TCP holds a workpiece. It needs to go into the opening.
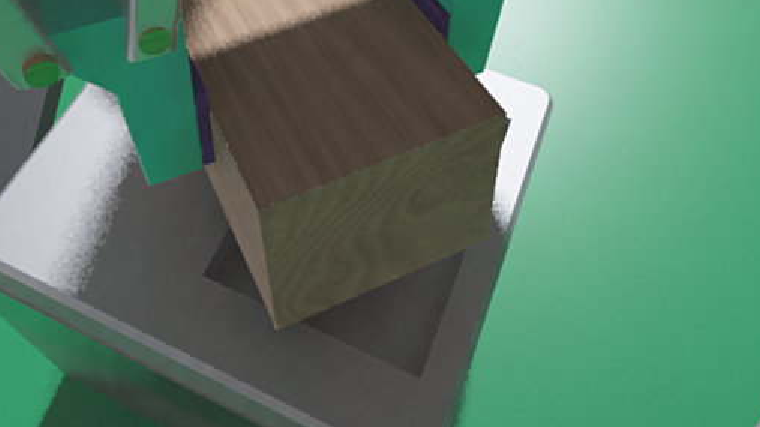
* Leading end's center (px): [318, 165]
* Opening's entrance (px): [368, 191]
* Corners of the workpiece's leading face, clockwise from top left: [176, 103], [348, 43], [487, 239], [276, 330]
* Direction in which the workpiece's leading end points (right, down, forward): [0.06, 0.74, 0.67]
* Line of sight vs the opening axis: 28.9 degrees
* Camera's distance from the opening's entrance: 16.9 cm
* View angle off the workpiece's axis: 38.4 degrees
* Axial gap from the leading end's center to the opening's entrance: 6.7 mm
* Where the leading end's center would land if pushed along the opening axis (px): [316, 182]

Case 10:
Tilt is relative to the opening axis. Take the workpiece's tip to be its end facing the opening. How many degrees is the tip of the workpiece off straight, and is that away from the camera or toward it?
7.5°, toward the camera

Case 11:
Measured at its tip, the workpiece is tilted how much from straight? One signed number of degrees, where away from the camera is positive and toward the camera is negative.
-7.5°

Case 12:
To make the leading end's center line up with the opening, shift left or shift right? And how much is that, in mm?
10.4 mm right

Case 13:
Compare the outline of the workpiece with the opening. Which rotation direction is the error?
Counterclockwise

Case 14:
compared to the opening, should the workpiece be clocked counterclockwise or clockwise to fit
clockwise

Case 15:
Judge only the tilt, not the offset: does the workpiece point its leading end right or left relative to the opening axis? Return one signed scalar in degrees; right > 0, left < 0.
5.8

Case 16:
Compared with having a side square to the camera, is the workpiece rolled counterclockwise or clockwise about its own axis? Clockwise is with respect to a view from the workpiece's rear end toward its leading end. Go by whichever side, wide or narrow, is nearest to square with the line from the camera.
Counterclockwise
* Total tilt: 9.5 degrees
